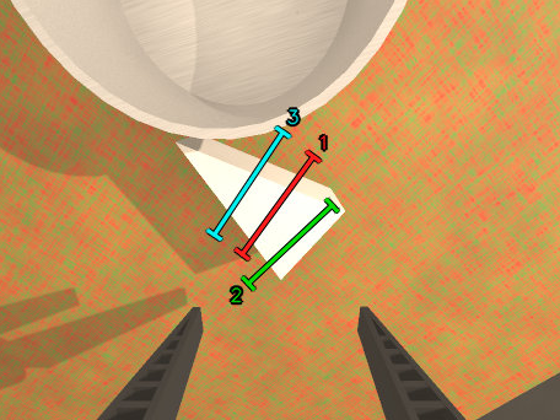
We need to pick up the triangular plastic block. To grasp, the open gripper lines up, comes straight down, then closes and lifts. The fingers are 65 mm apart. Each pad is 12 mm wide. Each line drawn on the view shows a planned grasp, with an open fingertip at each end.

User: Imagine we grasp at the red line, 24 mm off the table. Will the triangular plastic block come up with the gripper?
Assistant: Yes
